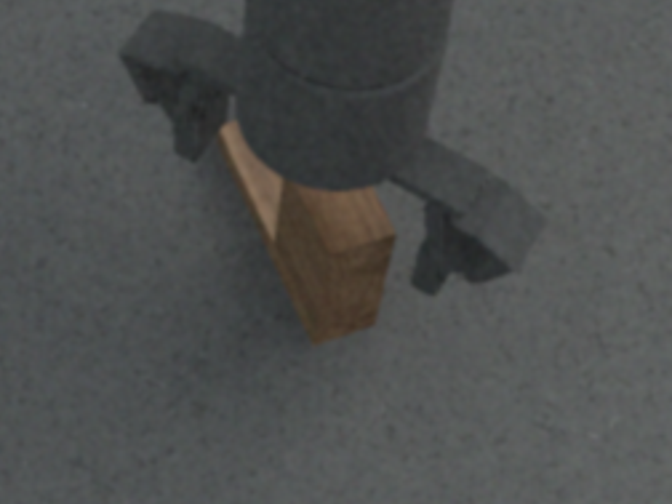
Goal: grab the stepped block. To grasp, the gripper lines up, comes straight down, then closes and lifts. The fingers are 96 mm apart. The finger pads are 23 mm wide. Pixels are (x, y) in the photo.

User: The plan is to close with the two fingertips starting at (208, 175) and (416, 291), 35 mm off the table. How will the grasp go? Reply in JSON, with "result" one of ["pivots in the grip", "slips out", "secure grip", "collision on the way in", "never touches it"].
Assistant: {"result": "secure grip"}
